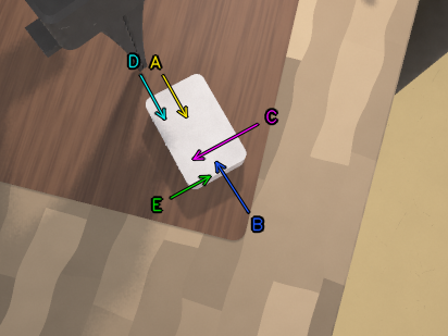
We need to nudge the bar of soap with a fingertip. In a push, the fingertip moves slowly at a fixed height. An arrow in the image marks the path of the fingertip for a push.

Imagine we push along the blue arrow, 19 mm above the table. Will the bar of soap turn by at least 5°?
No.
